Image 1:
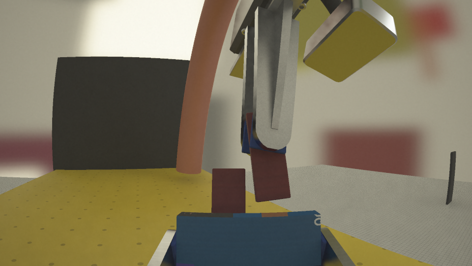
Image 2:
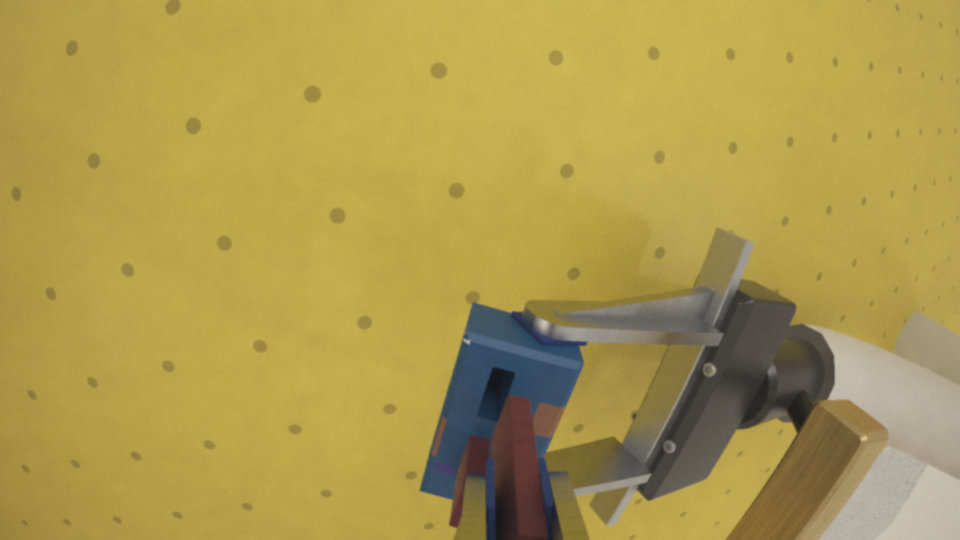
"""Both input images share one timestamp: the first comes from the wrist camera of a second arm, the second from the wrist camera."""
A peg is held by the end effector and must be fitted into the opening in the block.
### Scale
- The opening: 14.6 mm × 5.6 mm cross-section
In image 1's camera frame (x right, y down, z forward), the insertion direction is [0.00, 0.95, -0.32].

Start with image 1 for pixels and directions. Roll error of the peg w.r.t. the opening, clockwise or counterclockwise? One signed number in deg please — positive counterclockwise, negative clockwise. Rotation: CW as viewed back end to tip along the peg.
0.7

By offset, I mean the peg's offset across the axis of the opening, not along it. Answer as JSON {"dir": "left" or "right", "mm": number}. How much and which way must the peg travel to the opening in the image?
{"dir": "right", "mm": 1.4}

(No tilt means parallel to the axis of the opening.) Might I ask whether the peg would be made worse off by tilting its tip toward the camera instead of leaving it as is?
No

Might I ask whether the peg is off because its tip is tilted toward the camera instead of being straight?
No

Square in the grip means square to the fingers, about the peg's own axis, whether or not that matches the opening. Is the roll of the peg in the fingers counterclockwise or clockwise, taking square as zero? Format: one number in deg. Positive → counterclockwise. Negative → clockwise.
-16.1

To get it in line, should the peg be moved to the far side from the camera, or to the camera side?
To the far side from the camera, 4.6 mm.

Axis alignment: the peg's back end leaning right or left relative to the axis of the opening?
left

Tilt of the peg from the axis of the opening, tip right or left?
right
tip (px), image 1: [273, 199]
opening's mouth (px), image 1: [276, 212]
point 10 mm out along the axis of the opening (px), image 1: [276, 189]
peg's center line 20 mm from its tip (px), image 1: [267, 152]
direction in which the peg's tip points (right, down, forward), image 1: [0.10, 0.97, -0.23]
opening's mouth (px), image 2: [495, 395]
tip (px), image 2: [510, 419]
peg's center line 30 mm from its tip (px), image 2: [518, 523]
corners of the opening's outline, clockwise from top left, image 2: [492, 366], [516, 372], [498, 422], [476, 416]
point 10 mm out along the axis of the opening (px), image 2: [493, 418]
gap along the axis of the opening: 5.3 mm
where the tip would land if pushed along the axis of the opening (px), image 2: [510, 406]
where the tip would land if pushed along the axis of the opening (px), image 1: [273, 212]

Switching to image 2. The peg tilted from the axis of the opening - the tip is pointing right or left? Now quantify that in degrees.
left, 3.9 deg
